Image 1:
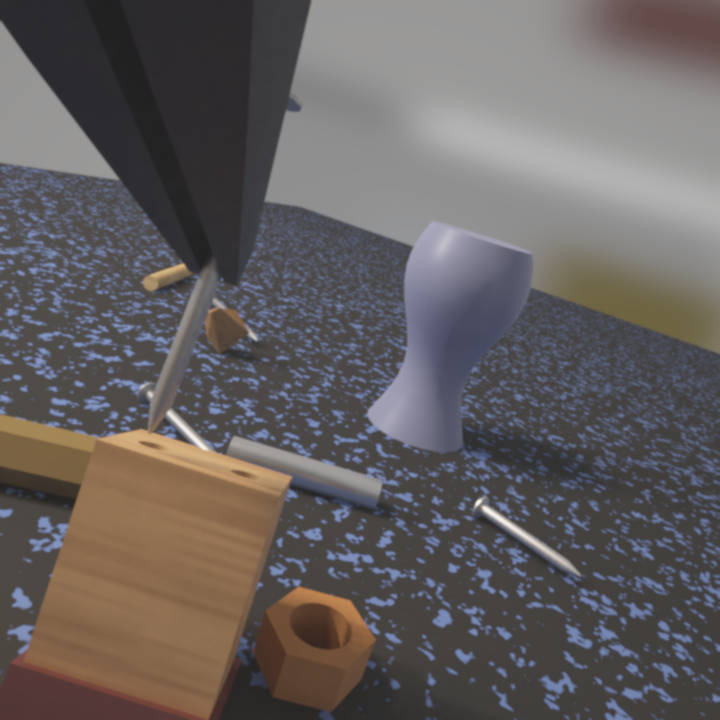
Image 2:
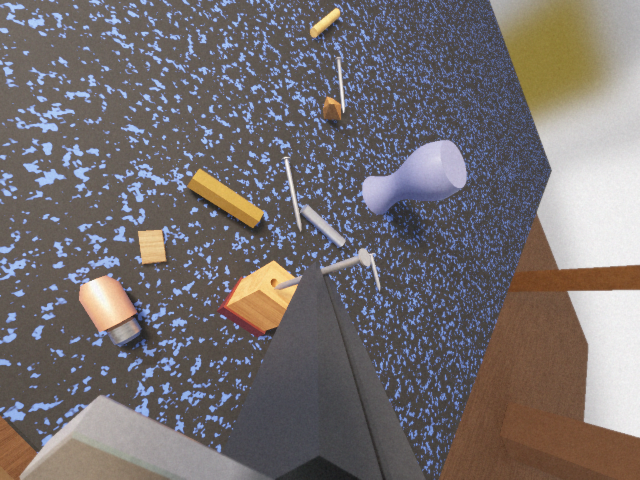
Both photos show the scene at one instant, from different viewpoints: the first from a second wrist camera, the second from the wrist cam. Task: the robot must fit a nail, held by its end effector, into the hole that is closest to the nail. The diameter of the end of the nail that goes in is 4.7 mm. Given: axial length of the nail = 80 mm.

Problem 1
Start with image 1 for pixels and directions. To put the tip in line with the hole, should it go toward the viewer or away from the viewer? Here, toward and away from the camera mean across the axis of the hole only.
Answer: Away

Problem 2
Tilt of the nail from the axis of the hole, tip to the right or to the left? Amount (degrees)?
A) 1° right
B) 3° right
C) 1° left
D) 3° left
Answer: D

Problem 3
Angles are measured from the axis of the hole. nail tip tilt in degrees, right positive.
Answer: -3

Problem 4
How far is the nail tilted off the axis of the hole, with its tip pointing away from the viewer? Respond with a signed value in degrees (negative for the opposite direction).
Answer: 3
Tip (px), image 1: (149, 433)
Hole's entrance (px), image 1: (154, 445)
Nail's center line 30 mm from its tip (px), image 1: (198, 306)
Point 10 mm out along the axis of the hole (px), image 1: (167, 404)
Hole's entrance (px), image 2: (274, 283)
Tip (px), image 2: (274, 288)
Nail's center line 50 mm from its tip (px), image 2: (324, 271)
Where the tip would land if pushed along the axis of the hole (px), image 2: (271, 290)
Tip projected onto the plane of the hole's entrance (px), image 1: (144, 448)
